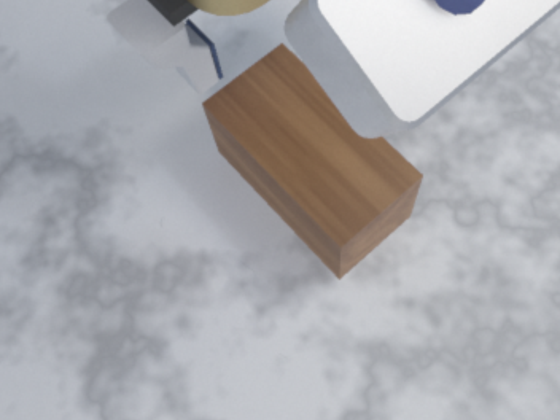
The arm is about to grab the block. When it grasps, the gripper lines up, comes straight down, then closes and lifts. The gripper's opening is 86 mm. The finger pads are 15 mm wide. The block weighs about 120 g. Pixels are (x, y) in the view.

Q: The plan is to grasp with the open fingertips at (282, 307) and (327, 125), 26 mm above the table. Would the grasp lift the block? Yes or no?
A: No
